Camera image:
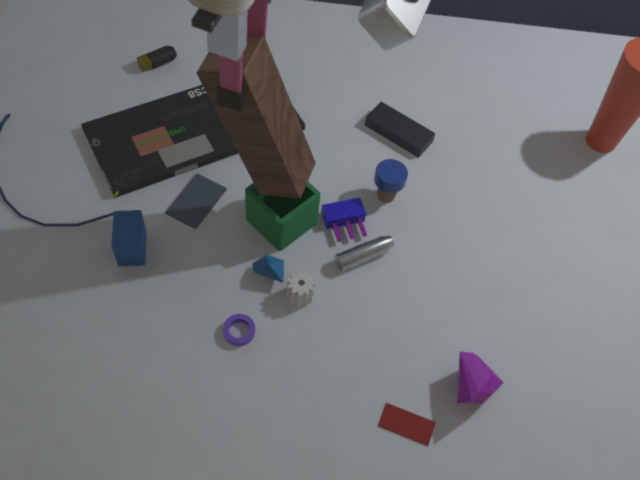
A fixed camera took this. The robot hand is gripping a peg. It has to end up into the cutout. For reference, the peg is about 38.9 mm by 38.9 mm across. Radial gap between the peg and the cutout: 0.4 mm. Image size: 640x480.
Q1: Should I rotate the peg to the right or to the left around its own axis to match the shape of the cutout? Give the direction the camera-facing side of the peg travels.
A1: left
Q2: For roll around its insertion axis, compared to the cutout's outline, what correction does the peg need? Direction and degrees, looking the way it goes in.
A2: Clockwise 27°
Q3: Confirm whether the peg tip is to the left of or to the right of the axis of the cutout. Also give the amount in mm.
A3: 4 mm right
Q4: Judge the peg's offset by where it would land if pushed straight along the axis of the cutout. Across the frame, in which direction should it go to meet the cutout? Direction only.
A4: left
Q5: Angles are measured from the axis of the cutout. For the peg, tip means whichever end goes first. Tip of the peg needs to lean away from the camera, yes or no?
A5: Yes
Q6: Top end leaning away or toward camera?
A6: away
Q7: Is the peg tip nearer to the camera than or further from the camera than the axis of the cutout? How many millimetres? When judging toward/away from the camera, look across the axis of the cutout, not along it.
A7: 4 mm further
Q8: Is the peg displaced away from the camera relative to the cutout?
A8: Yes
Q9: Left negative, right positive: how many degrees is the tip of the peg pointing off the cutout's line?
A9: 19°
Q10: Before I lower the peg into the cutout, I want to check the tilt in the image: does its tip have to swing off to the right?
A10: No
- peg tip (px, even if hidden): (288, 179)
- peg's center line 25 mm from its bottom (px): (279, 159)
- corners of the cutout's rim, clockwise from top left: (250, 189), (284, 166), (315, 193), (281, 218)
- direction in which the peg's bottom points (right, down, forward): [0.26, 0.58, 0.77]
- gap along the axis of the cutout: 14 mm
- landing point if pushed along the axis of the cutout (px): (287, 188)
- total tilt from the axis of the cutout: 20°
